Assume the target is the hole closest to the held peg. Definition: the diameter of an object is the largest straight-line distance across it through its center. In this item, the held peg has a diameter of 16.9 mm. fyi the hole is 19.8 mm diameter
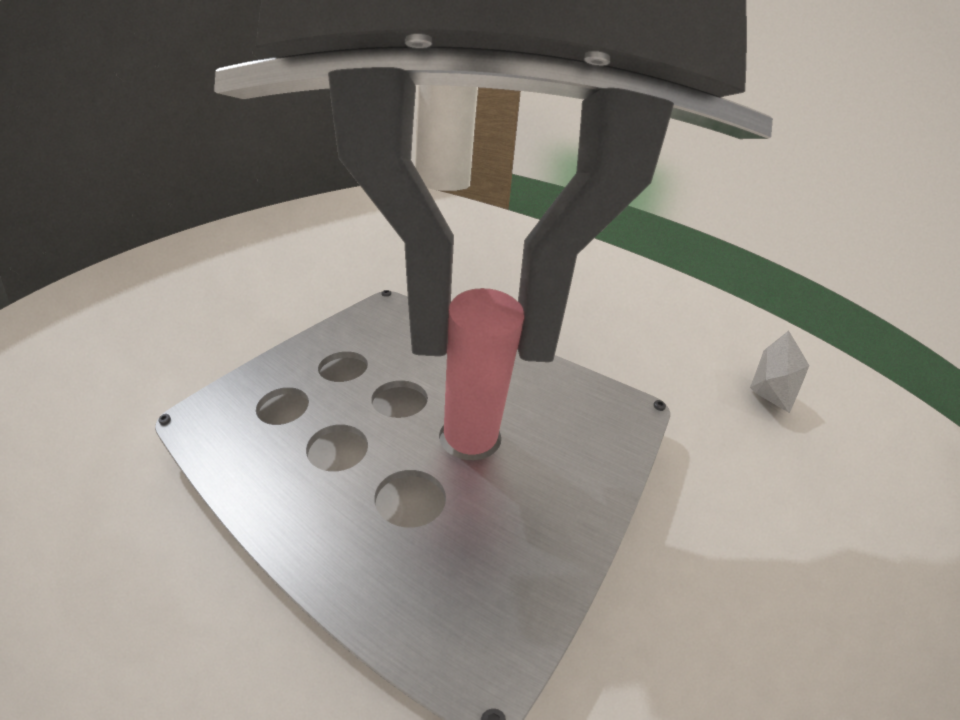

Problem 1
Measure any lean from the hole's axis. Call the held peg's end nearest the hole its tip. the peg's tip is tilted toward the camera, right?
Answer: no
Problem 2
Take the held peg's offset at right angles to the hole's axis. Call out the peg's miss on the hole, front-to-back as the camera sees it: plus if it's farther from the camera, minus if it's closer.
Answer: -1.2 mm
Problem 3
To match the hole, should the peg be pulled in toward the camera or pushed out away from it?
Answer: Pushed out
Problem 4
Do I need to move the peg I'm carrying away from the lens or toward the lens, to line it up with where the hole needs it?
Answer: I need to move it away from the lens.
